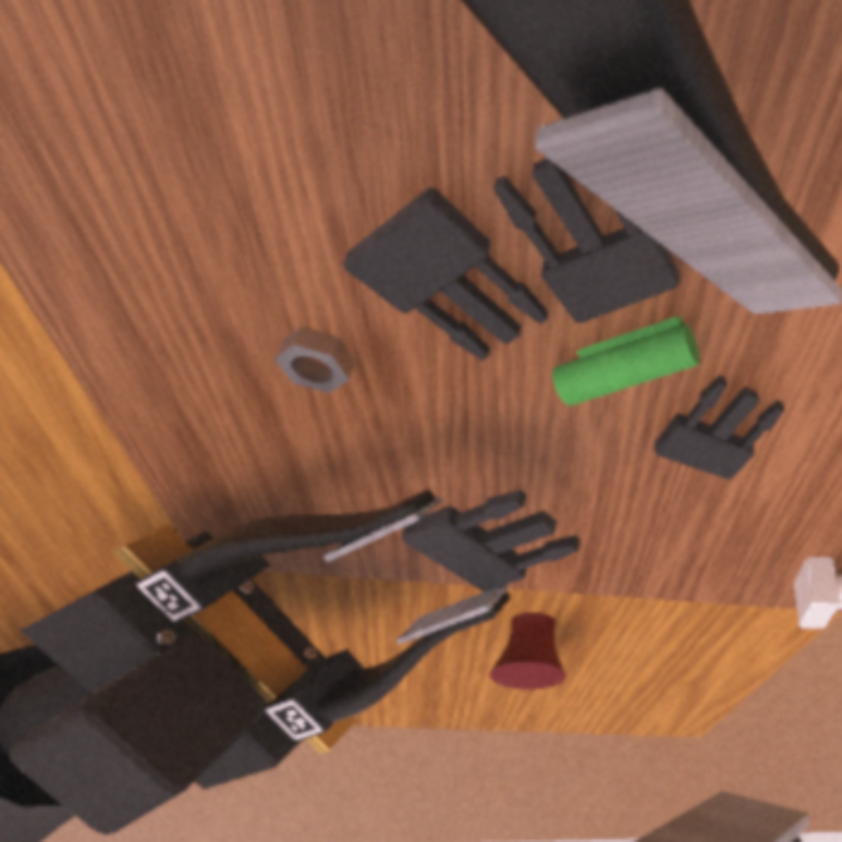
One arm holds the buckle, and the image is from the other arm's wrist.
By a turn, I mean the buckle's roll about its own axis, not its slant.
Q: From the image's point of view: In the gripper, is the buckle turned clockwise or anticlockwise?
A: Anticlockwise
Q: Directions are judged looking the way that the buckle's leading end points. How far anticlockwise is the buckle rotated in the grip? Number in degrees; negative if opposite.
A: -25.8
